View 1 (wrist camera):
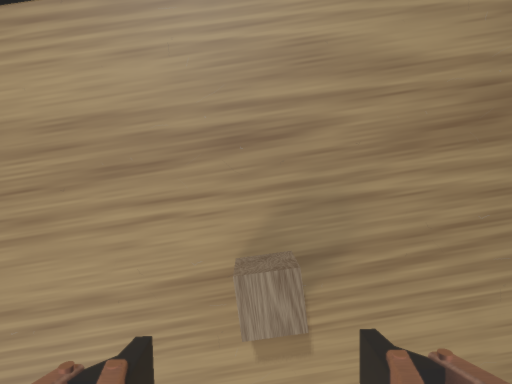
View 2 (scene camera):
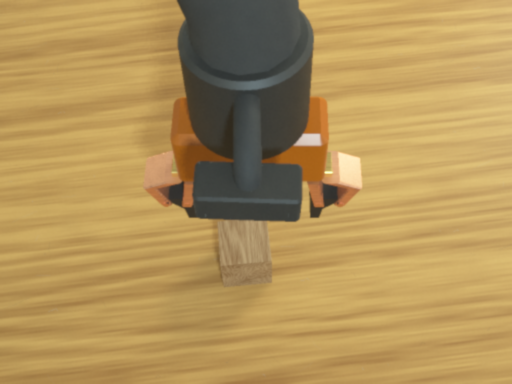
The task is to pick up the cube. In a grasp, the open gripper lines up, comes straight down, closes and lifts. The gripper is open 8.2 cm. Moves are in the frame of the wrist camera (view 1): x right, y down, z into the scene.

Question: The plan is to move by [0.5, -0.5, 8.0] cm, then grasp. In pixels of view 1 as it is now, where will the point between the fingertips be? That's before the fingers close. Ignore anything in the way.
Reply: [263, 287]

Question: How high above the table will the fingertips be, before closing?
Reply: 3.3 cm

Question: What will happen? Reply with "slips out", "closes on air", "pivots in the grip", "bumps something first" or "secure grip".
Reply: secure grip
